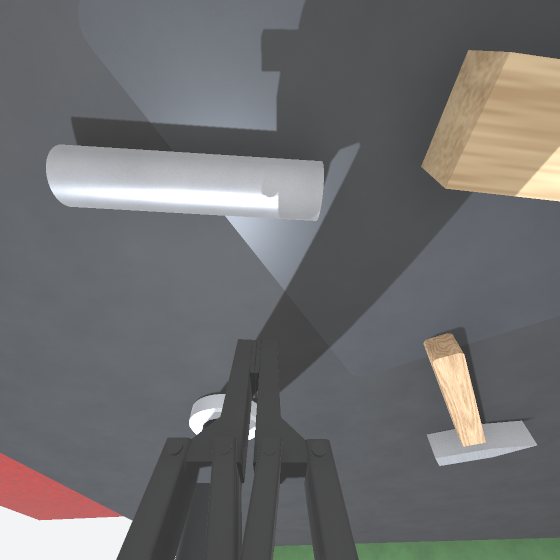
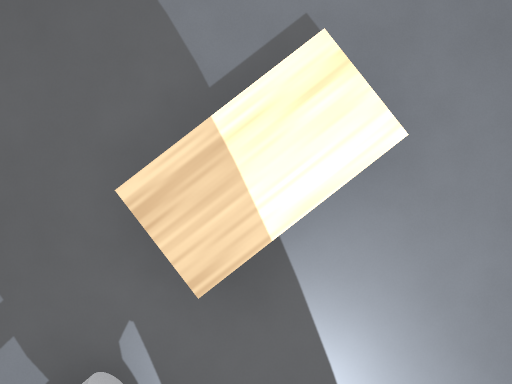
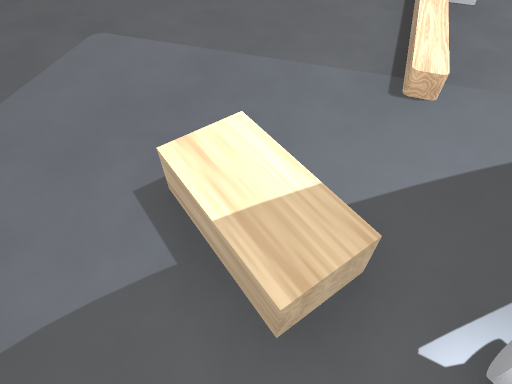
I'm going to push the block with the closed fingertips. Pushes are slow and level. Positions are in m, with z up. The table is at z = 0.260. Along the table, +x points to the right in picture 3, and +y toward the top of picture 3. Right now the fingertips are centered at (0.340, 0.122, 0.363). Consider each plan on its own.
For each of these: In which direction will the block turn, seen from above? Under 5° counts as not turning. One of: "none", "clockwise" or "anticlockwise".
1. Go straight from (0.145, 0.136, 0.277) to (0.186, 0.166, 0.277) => anticlockwise
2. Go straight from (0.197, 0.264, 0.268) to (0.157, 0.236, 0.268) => anticlockwise
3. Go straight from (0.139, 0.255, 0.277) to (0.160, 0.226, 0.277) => none
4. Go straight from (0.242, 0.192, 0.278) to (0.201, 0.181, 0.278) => clockwise
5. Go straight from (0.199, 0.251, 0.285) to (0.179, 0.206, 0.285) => anticlockwise
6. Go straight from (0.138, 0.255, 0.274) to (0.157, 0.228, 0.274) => none
